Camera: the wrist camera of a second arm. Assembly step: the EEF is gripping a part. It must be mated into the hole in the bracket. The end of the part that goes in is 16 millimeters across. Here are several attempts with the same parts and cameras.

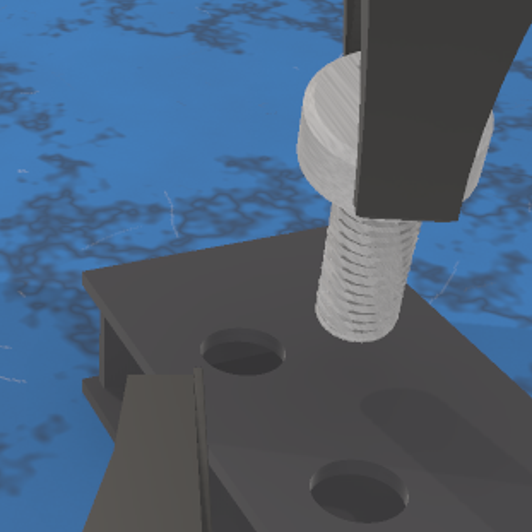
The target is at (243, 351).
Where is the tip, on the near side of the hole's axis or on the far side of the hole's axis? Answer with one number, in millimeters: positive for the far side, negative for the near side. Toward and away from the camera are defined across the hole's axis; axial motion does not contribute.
-3.2
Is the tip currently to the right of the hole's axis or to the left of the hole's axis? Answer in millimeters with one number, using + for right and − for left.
20.8
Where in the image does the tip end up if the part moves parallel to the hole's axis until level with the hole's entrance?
(348, 371)
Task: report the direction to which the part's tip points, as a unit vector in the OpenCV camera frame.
[-0.01, 0.64, 0.77]

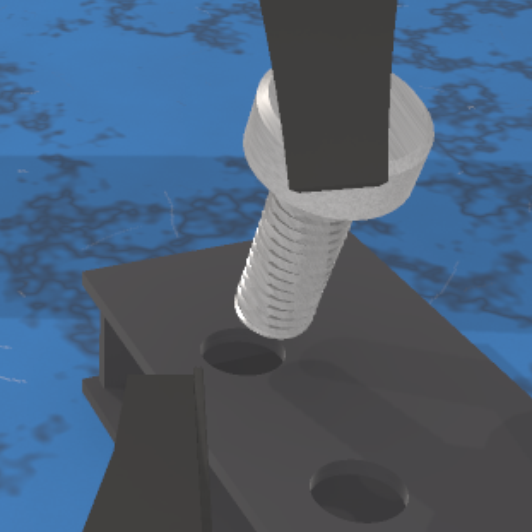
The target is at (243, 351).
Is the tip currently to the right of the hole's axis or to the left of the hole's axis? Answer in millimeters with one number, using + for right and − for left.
5.0
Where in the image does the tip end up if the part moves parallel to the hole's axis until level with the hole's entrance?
(268, 352)
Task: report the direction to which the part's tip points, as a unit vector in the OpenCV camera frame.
[-0.17, 0.64, 0.75]

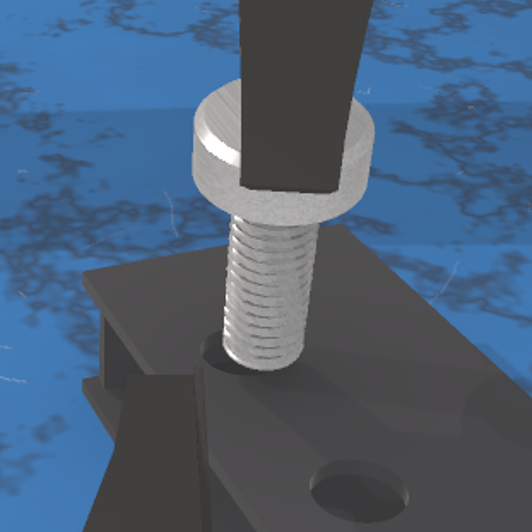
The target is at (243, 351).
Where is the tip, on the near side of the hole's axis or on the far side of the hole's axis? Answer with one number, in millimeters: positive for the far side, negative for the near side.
-4.4
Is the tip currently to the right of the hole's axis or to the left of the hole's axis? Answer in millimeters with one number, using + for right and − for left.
3.7
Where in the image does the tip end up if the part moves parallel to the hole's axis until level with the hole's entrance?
(260, 365)
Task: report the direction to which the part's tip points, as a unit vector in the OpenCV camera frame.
[-0.01, 0.75, 0.66]

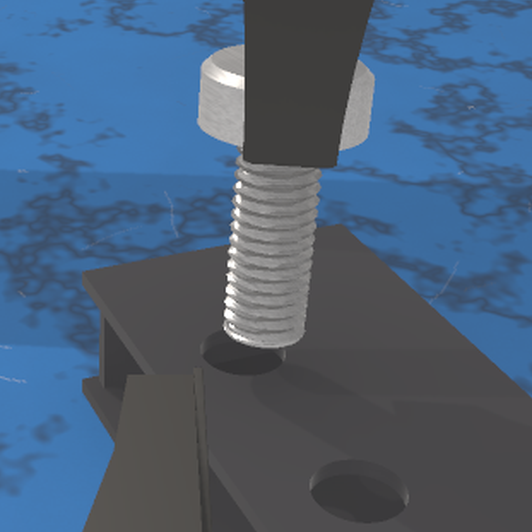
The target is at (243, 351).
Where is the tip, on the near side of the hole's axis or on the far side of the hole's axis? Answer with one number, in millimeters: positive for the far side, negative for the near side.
-5.3
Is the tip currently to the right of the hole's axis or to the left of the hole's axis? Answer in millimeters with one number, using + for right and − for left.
3.6
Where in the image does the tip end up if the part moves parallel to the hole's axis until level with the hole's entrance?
(260, 367)
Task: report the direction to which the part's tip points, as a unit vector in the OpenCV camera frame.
[-0.04, 0.90, 0.43]
